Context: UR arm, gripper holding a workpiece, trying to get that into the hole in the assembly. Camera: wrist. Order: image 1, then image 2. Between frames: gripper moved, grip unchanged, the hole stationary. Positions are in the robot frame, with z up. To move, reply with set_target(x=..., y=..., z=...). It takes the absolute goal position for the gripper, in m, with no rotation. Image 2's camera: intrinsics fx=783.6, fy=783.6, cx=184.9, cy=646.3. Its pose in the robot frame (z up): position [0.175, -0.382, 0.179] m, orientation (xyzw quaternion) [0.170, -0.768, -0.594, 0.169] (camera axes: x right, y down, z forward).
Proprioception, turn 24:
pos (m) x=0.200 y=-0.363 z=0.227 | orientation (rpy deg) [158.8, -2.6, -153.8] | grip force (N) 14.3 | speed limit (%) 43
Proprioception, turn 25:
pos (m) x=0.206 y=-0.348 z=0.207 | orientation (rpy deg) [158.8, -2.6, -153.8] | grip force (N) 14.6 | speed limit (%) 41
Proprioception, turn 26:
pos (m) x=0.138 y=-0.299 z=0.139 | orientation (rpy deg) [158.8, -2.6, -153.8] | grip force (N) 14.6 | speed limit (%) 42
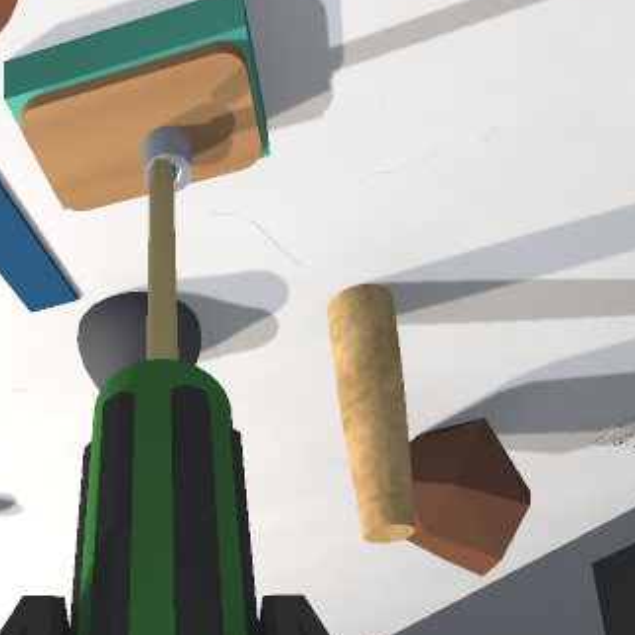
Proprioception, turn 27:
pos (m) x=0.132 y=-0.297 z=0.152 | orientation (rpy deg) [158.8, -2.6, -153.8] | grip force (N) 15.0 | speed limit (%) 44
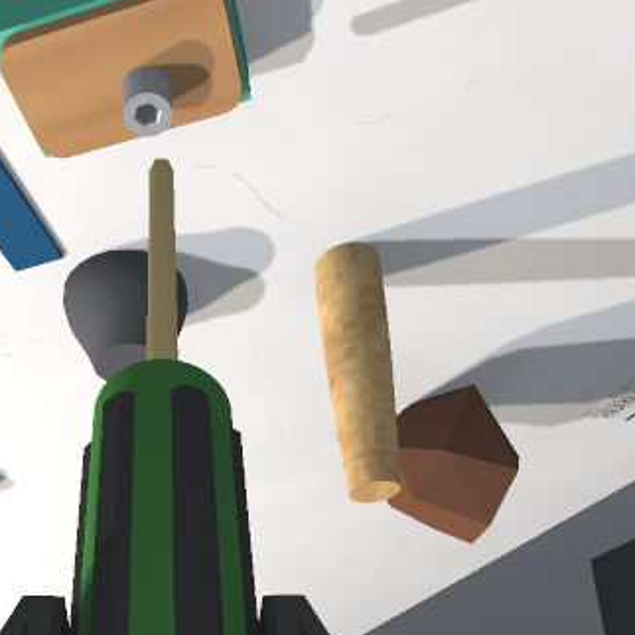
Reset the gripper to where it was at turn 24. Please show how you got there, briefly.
Now at x=0.132 y=-0.297 z=0.152
Move by x=0.068 y=-0.066 z=0.075
x: 0.132 + 0.068 = 0.200
y: -0.297 - 0.066 = -0.363
z: 0.152 + 0.075 = 0.227
Answer: set_target(x=0.200, y=-0.363, z=0.227)

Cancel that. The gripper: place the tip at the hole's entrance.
set_target(x=0.134, y=-0.296, z=0.137)
